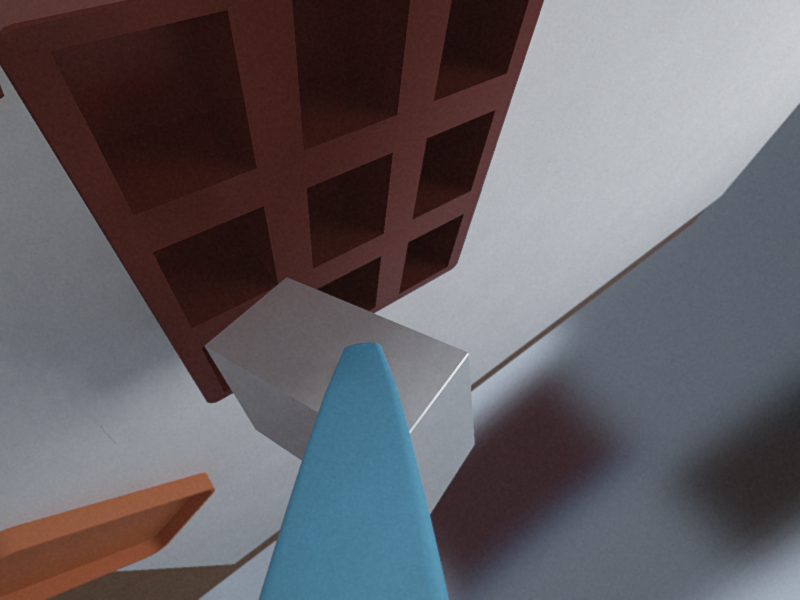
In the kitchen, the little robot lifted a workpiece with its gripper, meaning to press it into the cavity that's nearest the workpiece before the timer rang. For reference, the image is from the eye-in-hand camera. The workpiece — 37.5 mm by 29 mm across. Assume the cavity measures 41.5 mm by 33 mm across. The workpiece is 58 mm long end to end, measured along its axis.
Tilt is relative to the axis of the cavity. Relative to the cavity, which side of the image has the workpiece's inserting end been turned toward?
Left
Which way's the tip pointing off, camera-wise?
Away from the camera.
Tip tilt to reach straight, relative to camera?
18° toward the camera.
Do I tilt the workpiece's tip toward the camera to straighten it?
Yes.
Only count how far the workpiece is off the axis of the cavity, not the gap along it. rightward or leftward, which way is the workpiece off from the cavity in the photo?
leftward
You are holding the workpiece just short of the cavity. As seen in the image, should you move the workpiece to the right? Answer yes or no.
Yes
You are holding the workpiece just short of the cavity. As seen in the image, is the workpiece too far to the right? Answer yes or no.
No
